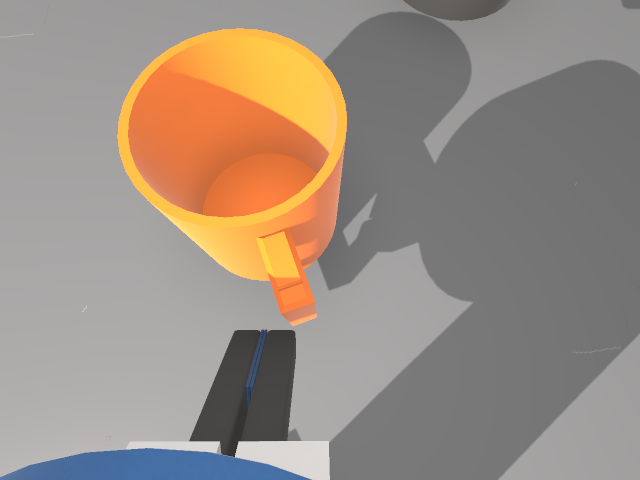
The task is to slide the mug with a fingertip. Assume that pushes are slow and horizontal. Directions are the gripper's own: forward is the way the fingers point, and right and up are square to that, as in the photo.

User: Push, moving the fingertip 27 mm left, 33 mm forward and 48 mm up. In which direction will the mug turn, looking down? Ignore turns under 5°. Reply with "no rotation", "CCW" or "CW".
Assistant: CW
